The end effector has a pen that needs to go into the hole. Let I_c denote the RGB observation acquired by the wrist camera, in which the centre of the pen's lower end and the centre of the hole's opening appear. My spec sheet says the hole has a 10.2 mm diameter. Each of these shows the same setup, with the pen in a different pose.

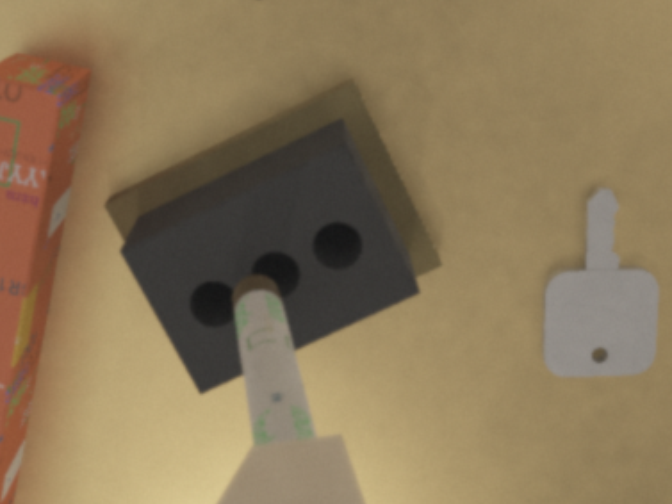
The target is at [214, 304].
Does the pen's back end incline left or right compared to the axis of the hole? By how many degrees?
6° right

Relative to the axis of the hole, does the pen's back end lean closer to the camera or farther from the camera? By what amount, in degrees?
1° closer

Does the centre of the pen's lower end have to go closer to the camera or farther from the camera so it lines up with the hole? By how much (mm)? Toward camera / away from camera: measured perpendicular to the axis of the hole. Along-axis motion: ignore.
4.3 mm farther

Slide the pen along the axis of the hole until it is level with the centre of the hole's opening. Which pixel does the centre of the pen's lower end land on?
[256, 291]

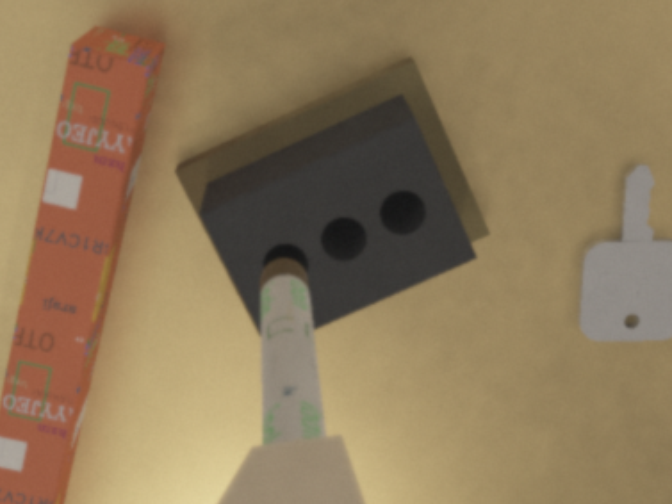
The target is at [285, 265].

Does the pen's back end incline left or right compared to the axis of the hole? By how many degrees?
1° right

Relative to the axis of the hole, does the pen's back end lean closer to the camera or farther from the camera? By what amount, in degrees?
1° farther

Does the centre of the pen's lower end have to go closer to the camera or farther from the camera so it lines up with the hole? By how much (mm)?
3.8 mm farther

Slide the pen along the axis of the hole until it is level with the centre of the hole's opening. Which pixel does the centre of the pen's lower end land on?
[283, 249]

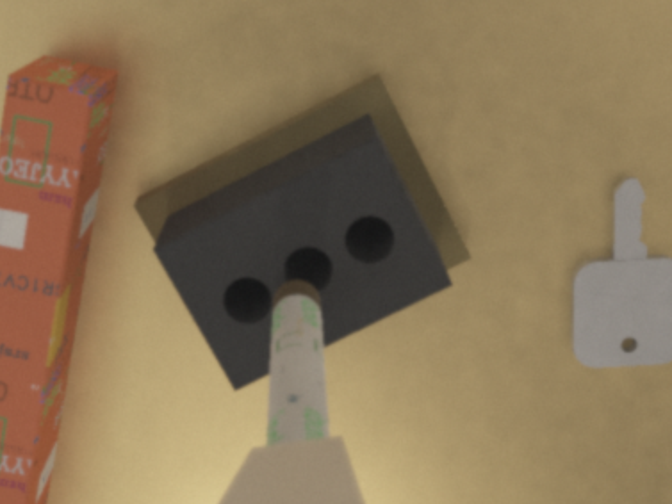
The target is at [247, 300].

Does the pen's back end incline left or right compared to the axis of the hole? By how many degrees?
0°

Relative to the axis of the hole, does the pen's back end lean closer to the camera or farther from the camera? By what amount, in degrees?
1° closer

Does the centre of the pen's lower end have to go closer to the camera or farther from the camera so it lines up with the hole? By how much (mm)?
1.8 mm farther

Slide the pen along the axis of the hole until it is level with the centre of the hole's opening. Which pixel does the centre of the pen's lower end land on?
[296, 296]

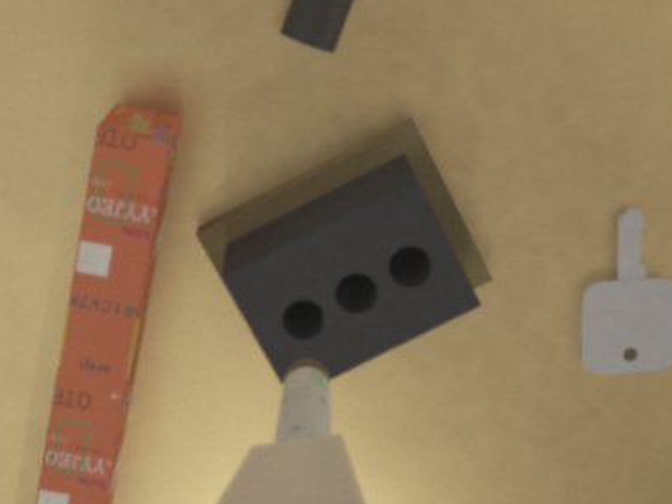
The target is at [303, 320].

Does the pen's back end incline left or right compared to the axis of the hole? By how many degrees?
1° left

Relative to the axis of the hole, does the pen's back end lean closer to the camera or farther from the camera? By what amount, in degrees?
12° closer

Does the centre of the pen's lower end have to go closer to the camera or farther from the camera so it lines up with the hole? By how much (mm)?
0.2 mm farther

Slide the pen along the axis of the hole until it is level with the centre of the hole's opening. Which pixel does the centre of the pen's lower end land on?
[303, 319]

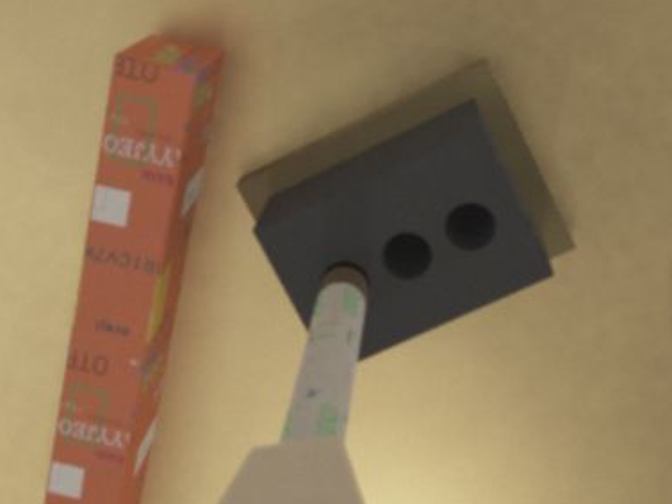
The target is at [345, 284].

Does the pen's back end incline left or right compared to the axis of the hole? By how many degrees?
0°

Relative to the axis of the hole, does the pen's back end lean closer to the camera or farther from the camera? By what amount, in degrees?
0°

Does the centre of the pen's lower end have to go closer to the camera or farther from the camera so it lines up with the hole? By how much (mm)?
0.3 mm farther

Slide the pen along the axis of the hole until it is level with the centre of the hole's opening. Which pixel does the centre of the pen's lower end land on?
[345, 283]
